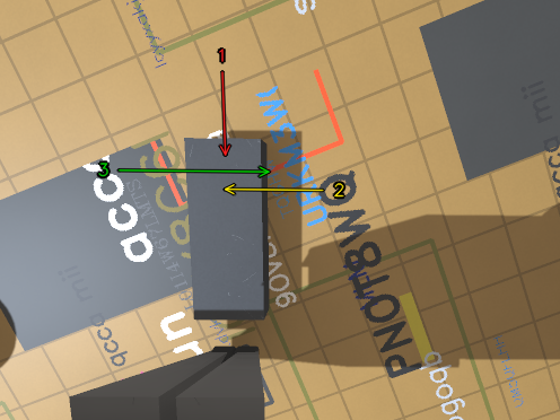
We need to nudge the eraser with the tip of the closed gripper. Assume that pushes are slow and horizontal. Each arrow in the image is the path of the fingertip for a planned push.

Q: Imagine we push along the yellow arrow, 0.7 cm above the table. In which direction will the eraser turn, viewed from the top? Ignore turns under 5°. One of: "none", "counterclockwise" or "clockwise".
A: counterclockwise

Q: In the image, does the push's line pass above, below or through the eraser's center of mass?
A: Above it

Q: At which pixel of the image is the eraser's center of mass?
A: (230, 230)

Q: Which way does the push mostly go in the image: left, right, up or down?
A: left

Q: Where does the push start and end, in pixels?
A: From (322, 190) to (225, 189)
